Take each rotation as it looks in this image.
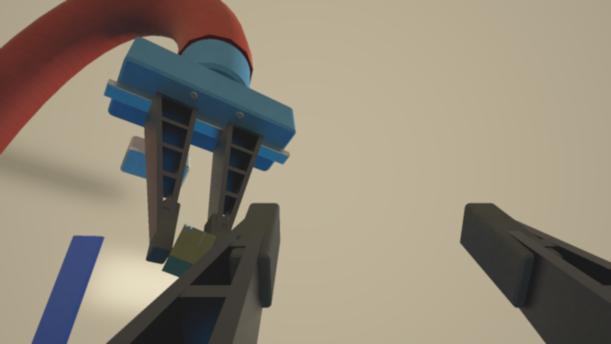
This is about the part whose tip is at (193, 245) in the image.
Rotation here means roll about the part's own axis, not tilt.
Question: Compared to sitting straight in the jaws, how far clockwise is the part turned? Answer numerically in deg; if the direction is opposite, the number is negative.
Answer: 10.7
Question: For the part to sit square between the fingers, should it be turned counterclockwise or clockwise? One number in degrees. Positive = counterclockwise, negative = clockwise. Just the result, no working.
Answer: 10.7
